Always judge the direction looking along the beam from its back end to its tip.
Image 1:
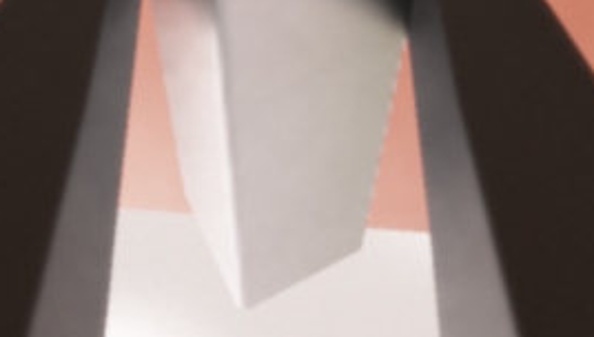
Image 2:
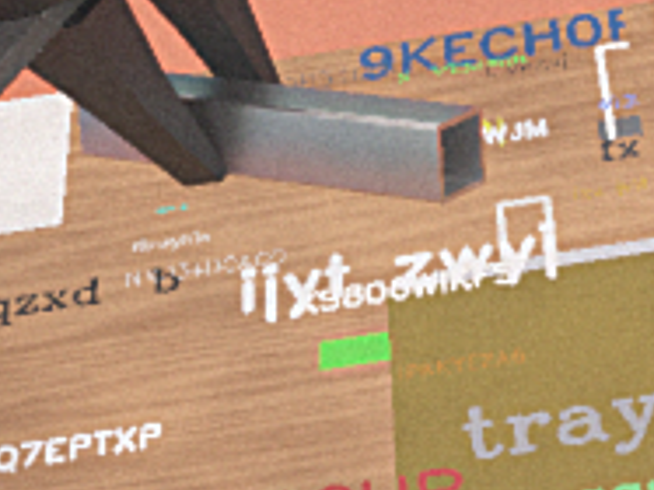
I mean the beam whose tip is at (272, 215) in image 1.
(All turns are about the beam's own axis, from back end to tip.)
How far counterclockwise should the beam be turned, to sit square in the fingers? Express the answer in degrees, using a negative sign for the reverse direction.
-27
